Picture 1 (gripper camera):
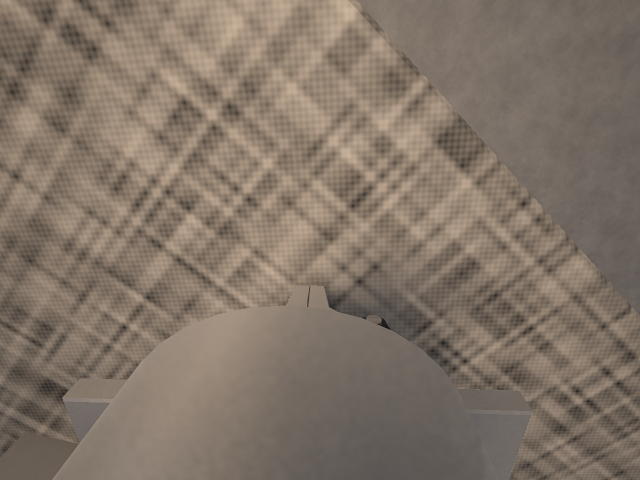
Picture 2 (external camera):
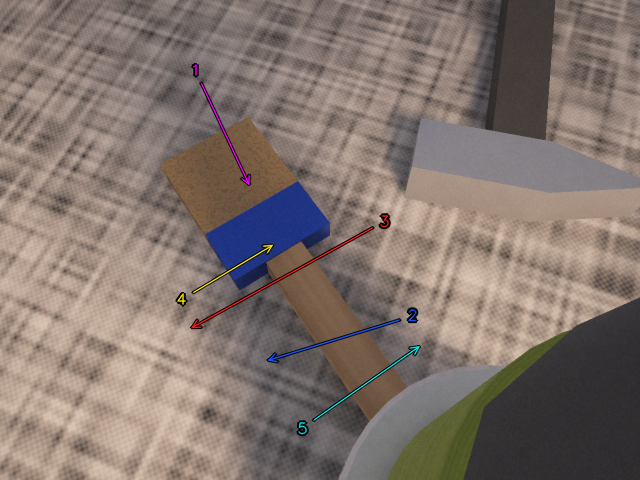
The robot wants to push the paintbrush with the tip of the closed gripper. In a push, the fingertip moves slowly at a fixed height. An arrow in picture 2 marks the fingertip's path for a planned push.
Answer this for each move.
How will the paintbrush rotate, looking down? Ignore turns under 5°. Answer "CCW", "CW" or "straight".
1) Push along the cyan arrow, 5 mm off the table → CCW
